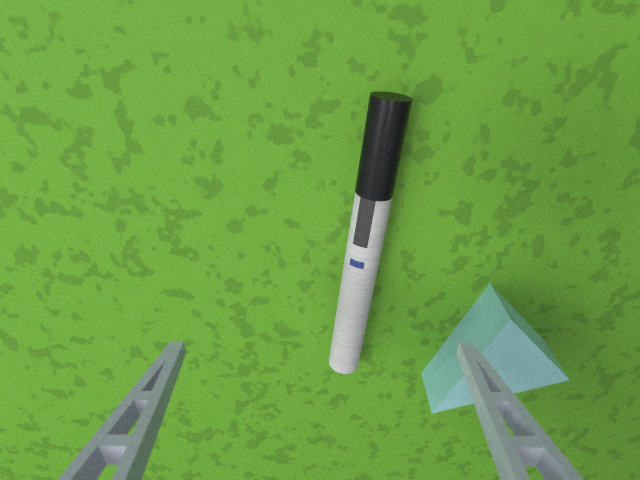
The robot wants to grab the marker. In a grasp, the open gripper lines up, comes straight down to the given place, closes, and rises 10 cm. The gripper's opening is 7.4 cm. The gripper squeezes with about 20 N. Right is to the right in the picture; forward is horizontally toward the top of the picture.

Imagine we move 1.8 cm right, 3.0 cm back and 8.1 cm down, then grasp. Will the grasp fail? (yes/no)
no

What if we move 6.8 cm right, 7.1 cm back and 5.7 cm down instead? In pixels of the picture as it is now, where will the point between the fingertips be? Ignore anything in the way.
(466, 373)

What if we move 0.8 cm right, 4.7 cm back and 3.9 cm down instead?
(340, 364)

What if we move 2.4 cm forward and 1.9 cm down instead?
(321, 235)

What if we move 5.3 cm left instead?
(126, 346)
